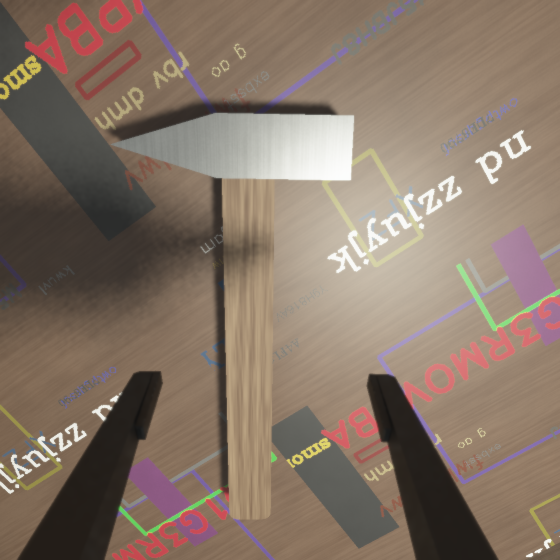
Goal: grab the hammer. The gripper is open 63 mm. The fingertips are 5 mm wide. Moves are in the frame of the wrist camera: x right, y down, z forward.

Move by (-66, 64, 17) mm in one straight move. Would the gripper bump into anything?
No

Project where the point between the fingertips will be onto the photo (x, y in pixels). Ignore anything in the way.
(78, 549)

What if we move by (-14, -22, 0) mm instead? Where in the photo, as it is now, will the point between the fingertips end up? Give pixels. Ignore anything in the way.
(219, 307)

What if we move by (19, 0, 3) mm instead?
(326, 375)

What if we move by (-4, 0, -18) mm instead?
(249, 393)

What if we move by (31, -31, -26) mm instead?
(386, 275)

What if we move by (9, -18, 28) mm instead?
(292, 312)

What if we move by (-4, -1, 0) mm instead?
(253, 374)

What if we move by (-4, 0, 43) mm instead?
(259, 353)
